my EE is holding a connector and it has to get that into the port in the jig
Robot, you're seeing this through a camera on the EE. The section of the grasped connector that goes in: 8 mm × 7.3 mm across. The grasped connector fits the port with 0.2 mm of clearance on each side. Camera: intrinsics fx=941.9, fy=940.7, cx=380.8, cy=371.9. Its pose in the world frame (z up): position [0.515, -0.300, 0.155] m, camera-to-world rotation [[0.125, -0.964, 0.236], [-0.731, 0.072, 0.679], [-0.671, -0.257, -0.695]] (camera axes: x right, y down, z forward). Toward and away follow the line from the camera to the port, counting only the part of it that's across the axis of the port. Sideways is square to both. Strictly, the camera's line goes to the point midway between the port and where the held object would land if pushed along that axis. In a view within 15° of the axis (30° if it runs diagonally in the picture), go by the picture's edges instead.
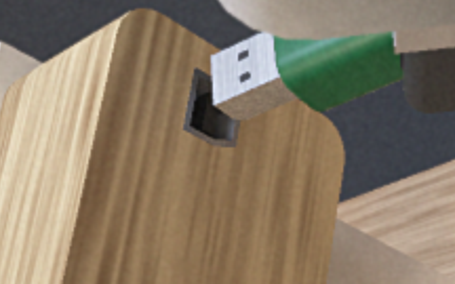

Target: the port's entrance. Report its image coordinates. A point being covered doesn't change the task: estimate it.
(214, 112)

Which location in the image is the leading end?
(227, 93)

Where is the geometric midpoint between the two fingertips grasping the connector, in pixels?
(444, 18)

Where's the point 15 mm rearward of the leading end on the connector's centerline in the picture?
(315, 54)

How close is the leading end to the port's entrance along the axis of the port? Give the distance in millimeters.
6.3 mm

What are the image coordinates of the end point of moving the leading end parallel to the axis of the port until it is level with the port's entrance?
(200, 104)

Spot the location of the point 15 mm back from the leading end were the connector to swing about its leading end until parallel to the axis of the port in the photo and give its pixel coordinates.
(296, 62)

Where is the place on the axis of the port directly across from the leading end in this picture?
(241, 101)

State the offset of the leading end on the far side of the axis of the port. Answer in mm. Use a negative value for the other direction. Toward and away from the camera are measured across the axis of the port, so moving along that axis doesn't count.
-1.9

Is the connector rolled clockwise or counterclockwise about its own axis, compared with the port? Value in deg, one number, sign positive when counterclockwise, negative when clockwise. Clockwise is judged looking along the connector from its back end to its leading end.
5

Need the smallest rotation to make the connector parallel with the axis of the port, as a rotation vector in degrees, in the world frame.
[-13, 0, -13]

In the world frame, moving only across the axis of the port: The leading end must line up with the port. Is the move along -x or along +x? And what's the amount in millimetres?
0.0 mm

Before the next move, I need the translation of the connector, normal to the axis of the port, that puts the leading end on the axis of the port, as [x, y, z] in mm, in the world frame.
[0.0, 0.0, -2.6]

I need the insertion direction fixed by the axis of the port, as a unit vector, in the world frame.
[0.00, 1.00, 0.00]

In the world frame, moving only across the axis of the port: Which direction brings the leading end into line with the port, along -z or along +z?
-z

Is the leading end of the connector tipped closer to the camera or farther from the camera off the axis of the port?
closer

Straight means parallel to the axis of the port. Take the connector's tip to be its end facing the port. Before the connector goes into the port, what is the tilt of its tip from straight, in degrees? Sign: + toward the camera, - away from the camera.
+19°

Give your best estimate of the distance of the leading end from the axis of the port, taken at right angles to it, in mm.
2.6
